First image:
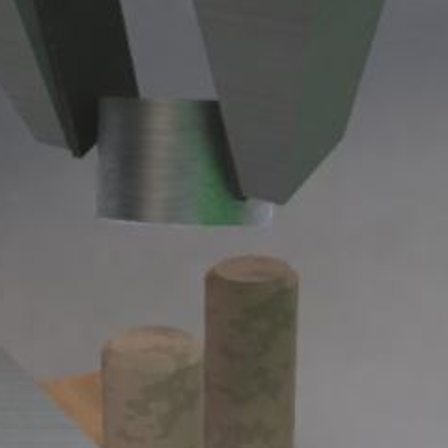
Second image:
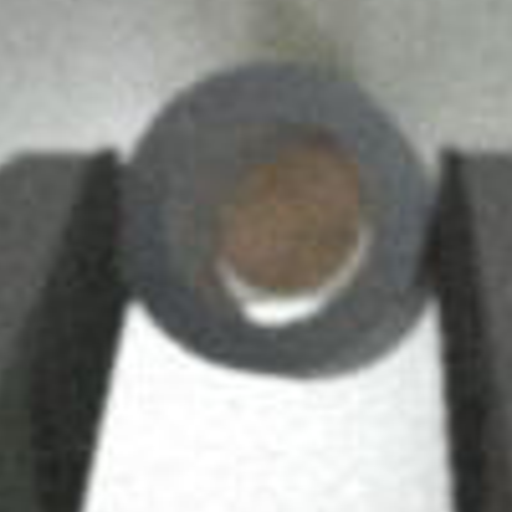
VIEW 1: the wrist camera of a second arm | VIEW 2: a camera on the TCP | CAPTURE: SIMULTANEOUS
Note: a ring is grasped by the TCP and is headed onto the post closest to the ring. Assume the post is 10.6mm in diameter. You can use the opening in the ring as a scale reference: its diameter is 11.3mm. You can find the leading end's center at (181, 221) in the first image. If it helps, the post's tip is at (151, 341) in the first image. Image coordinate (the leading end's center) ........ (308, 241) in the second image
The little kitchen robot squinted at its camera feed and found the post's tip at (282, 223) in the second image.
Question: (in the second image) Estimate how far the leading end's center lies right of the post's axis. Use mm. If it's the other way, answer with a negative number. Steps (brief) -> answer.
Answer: Leading end at (308, 241), post at (282, 223)
Gap along the axis ≈ 13.3 mm
Pushed straight on, it lands at (327, 210)
Its miss has a component of 45.3 px right
Scale that way ≈ 14.47 px/mm
Offset = 45.3 / 14.47 = 3.1 mm
=> 3.1

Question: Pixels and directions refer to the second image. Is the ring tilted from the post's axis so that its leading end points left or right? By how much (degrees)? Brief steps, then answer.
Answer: Leading end at (308, 241)
10 mm back along its center line: (273, 220)
If it were straight, that would be at (289, 269)
The difference has a component of 16.5 px left
At about 18.02 px/mm, that's 16.5 / 18.02 = 0.9 mm
Its back end leans asin(0.9 / 10) = 5° that way, so its leading end points right
=> right, 5°

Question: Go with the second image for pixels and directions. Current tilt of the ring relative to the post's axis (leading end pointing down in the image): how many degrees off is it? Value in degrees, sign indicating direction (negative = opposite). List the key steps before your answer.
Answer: Leading end at (308, 241)
10 mm back along its center line: (273, 220)
If it were straight, that would be at (289, 269)
The difference has a component of 47.3 px up in the image
At about 17.91 px/mm, that's 47.3 / 17.91 = 2.6 mm
Its back end leans asin(2.6 / 10) = 15° that way, so its leading end points down in the image
=> 15

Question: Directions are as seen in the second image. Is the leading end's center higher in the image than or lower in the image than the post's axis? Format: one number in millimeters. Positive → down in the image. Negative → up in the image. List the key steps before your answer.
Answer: Leading end at (308, 241), post at (282, 223)
Gap along the axis ≈ 13.3 mm
Pushed straight on, it lands at (327, 210)
Its miss has a component of 12.7 px up in the image
Scale that way ≈ 14.39 px/mm
Offset = 12.7 / 14.39 = 0.9 mm
=> -0.9
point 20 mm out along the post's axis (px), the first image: (148, 153)
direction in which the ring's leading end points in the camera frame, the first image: [-0.04, 0.98, 0.18]
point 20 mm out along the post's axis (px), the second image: (241, 274)
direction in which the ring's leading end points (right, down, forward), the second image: [0.16, 0.13, 0.98]
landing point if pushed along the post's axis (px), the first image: (182, 345)

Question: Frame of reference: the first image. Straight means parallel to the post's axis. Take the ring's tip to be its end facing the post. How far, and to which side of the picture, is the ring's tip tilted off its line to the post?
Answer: 4° to the left

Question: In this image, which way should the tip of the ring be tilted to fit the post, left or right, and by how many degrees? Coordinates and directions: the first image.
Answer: Right, 4 degrees
